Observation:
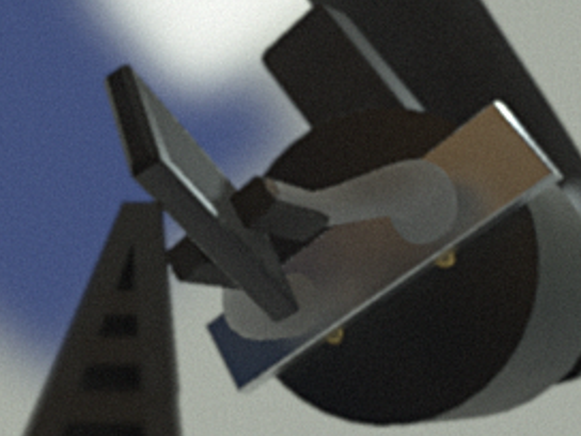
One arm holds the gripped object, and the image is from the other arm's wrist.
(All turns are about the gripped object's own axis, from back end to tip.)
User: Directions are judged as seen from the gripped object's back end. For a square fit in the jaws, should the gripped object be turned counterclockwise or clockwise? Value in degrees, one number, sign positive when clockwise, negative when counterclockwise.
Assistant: -3.3
